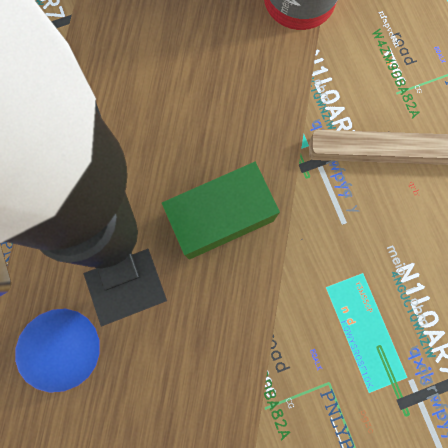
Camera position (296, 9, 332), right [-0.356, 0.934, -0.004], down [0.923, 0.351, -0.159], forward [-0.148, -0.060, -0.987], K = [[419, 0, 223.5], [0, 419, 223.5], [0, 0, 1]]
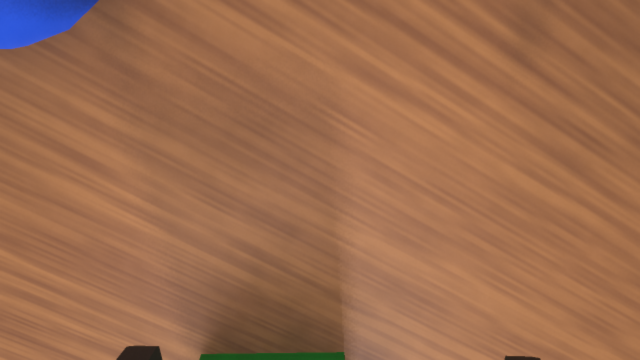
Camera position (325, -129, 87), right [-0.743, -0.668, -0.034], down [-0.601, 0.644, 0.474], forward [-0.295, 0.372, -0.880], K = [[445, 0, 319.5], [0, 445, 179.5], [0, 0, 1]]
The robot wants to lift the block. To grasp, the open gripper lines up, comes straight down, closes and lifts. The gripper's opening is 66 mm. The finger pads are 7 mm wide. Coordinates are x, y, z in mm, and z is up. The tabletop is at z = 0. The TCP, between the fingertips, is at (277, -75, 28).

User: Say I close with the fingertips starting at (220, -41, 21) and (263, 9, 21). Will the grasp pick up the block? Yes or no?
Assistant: Yes
